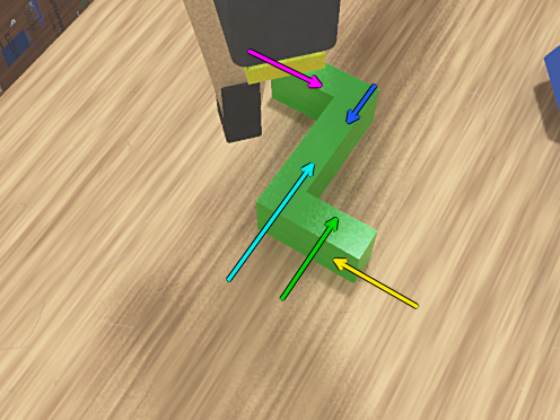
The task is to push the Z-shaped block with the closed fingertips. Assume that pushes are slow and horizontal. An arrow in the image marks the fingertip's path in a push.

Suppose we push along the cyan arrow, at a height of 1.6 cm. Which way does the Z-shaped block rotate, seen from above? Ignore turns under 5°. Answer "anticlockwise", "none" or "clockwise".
none
